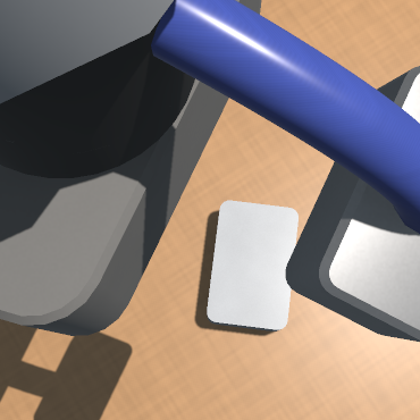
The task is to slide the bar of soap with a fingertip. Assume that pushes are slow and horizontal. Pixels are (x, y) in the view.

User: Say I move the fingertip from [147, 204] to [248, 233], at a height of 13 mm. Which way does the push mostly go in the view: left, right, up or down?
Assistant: right

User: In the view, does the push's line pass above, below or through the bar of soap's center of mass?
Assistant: Above it

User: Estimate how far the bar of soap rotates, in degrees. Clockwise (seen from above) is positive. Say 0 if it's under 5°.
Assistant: 26
